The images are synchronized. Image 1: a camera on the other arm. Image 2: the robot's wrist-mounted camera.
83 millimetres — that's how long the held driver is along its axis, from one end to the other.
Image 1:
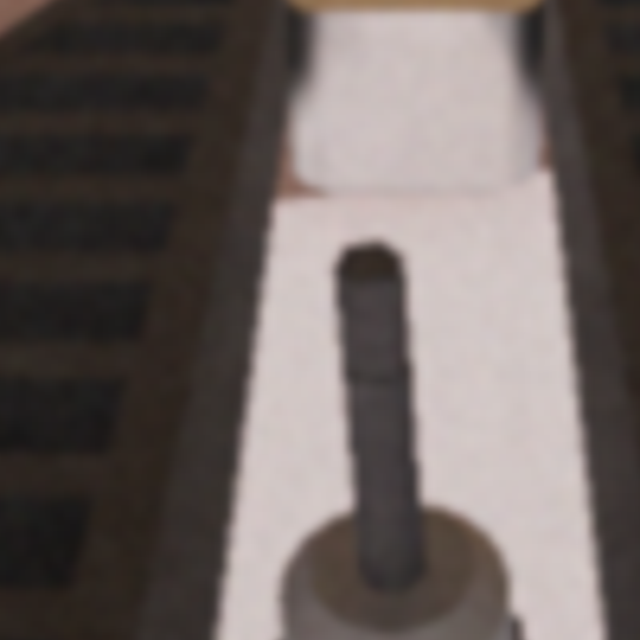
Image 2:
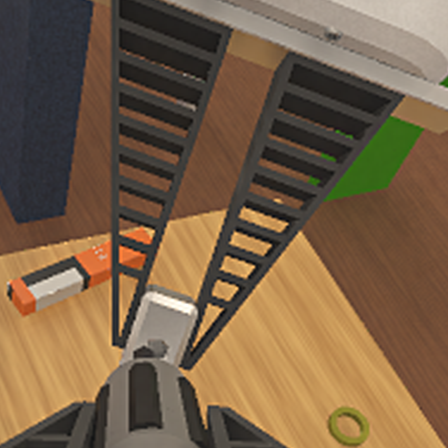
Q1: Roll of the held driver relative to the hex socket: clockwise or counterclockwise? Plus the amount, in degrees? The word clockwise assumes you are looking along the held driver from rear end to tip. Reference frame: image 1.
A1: Can't tell exactly from this view: probably between 8° counterclockwise and 36° counterclockwise. A closer look or another angle would help.
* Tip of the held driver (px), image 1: (368, 258)
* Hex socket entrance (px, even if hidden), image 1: (422, 78)
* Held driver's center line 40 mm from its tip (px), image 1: (396, 615)
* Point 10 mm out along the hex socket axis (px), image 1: (422, 187)
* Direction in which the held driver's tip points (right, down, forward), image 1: [-0.05, -0.86, -0.50]
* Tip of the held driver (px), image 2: (143, 355)
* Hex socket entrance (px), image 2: (156, 350)
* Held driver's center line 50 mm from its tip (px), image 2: (147, 423)
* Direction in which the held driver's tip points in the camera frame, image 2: [-0.04, -0.33, 0.94]
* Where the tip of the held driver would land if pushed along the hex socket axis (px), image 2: (144, 341)
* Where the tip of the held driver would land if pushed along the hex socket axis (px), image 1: (365, 90)
